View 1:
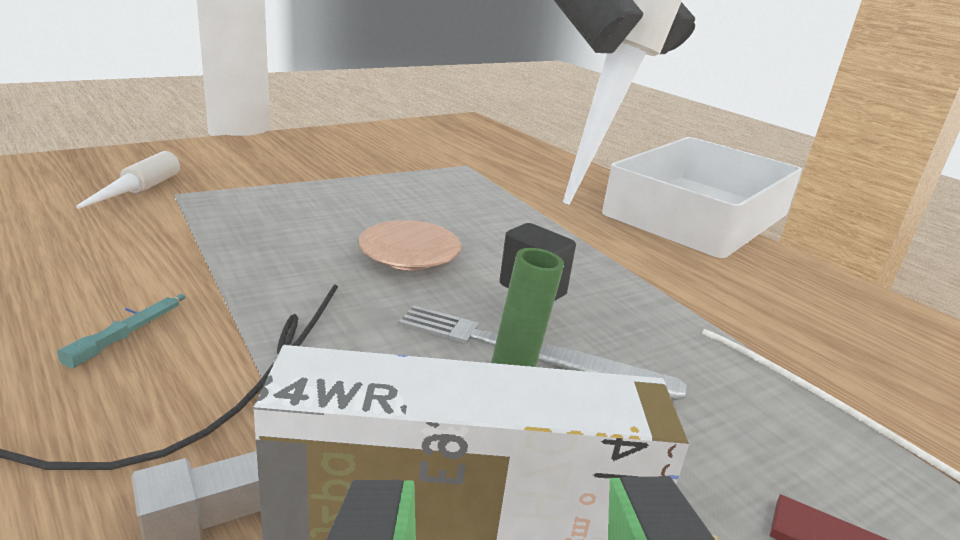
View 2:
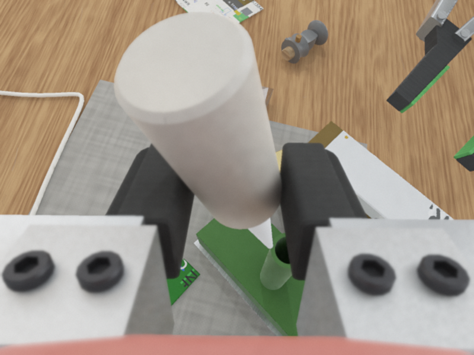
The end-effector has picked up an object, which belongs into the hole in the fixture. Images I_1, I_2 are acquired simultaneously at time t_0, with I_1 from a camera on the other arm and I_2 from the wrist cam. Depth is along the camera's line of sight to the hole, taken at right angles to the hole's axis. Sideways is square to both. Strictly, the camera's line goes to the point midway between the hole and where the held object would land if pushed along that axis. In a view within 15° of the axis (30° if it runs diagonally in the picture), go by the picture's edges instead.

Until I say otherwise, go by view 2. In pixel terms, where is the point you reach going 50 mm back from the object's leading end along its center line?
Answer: (244, 194)
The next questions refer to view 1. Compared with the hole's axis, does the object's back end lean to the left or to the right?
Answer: right
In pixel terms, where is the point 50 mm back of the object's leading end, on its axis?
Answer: (627, 48)
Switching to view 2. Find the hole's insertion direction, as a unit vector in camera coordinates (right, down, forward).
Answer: [-0.01, 0.45, 0.89]
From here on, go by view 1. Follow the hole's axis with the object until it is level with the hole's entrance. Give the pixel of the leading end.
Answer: (553, 249)
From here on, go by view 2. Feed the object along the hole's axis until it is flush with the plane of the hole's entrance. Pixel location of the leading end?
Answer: (265, 255)
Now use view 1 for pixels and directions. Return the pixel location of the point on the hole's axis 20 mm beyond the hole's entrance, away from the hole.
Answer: (555, 202)
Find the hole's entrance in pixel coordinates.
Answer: (540, 259)
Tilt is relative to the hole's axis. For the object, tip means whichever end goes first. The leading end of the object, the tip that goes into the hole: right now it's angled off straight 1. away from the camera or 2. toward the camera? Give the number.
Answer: 2
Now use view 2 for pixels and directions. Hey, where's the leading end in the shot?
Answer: (269, 245)
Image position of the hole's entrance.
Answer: (288, 250)
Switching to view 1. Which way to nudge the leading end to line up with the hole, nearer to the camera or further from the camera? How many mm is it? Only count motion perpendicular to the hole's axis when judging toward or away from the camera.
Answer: nearer, 10 mm
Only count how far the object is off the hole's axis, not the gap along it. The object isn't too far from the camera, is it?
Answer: Yes, it is.
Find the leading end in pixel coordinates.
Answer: (566, 203)
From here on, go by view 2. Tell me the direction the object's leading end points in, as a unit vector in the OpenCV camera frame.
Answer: [0.21, 0.44, 0.87]
